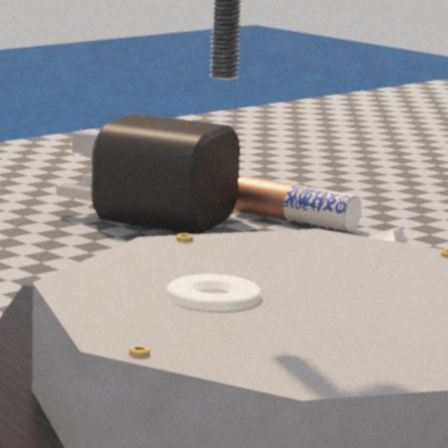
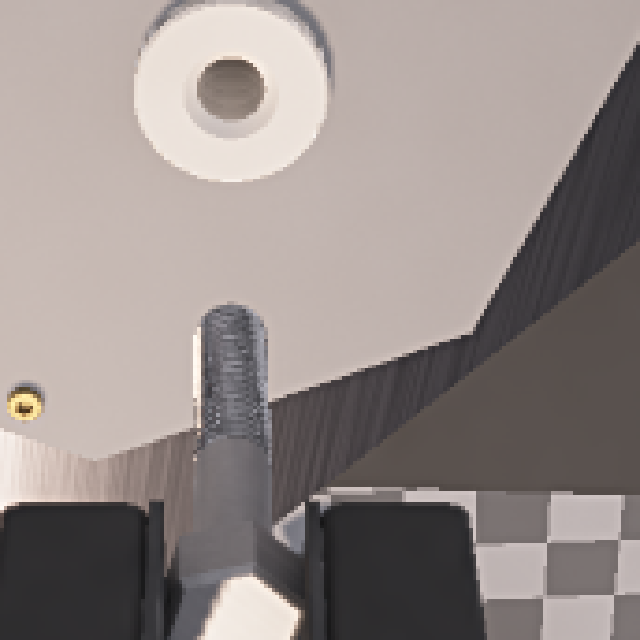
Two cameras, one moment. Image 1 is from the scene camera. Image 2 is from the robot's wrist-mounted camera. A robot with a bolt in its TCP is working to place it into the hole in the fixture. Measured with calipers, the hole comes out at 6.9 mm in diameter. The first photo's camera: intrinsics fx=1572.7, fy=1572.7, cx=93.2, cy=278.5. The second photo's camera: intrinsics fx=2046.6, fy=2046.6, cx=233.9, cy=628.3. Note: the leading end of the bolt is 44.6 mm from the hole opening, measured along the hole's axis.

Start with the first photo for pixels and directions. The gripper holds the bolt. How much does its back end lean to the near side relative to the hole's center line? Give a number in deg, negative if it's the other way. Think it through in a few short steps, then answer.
Leading end at (224, 77)
10 mm back along its center line: (226, 28)
If it were straight, that would be at (226, 27)
The difference has a component of 0.0 px to the near side
At about 0.66 px/mm, that's 0.0 / 0.66 = 0.0 mm
Its back end leans asin(0.0 / 10) = 0° that way
=> 0

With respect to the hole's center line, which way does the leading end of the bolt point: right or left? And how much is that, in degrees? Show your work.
Leading end at (224, 77)
10 mm back along its center line: (226, 28)
If it were straight, that would be at (226, 27)
The difference has a component of 0.1 px left
At about 4.99 px/mm, that's 0.1 / 4.99 = 0.0 mm
Its back end leans asin(0.0 / 10) = 0° that way
=> 0°
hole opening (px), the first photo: (214, 287)
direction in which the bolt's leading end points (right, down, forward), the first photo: [-0.02, 0.96, 0.29]
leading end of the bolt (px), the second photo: (231, 332)
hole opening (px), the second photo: (231, 95)
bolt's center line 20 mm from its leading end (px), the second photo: (232, 474)
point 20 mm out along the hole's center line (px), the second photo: (231, 192)
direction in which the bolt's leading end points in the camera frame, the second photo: [-0.01, -0.65, 0.76]
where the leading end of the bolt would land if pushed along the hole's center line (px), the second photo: (231, 91)
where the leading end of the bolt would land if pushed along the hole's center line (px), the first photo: (215, 287)
